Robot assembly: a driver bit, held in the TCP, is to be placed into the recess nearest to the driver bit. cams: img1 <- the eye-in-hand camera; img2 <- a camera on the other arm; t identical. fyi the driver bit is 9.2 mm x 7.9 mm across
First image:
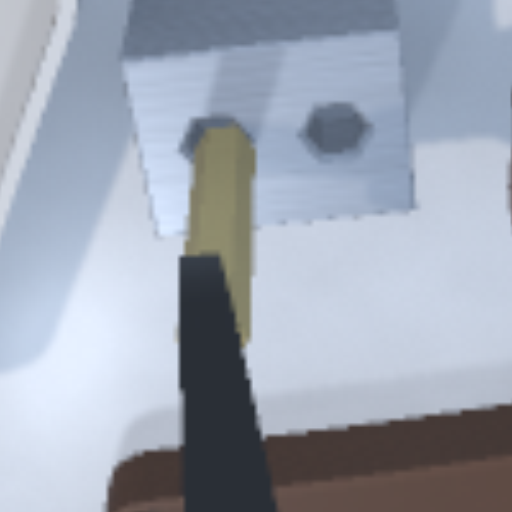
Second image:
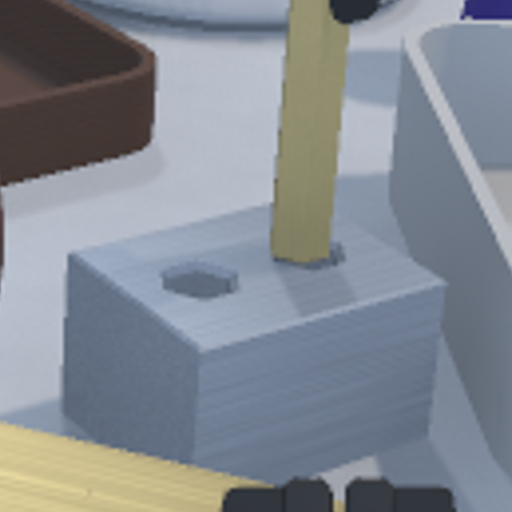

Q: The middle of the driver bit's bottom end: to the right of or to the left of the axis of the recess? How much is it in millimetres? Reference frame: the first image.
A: 1.3 mm right
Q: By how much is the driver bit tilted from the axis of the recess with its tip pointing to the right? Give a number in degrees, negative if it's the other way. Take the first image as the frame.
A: 0
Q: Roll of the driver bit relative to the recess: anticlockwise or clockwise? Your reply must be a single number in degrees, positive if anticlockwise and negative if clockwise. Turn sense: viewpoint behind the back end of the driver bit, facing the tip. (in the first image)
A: -4
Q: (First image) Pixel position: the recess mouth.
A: (216, 145)
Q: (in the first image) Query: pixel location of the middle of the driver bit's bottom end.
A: (224, 147)
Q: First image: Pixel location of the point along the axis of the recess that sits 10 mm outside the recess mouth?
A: (213, 182)
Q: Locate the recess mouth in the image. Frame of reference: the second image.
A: (307, 252)
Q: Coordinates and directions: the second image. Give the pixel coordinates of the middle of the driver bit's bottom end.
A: (298, 251)
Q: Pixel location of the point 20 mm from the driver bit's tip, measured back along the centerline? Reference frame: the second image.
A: (310, 118)
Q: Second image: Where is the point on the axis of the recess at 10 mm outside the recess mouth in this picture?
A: (313, 186)
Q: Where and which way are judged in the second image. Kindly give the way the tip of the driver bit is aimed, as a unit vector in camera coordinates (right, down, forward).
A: [-0.10, 0.90, 0.42]
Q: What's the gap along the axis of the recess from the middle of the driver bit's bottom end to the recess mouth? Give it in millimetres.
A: 0.2 mm
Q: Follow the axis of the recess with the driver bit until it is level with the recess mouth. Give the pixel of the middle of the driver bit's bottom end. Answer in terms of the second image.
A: (298, 252)
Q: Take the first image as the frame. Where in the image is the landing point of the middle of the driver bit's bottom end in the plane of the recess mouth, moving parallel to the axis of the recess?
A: (224, 147)
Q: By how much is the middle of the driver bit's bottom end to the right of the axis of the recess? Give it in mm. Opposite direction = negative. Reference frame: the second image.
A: -1.2
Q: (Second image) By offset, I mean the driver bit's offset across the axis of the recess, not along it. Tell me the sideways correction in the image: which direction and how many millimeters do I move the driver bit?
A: Right, 1.2 mm
